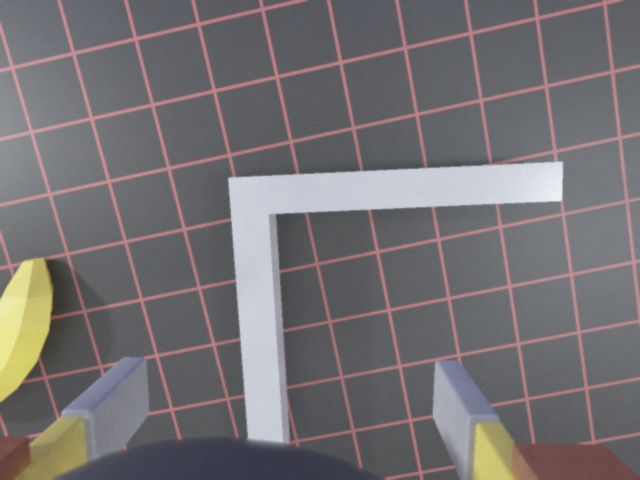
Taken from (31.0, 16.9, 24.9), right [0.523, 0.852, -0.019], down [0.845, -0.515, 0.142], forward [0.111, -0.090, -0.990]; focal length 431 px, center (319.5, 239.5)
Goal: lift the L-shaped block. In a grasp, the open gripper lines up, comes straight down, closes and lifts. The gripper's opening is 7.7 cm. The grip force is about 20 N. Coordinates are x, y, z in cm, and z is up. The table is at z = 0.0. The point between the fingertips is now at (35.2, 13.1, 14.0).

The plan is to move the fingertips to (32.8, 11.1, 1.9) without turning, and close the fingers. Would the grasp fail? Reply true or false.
false

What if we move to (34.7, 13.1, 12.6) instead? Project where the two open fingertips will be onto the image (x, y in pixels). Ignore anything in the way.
(157, 350) and (414, 353)
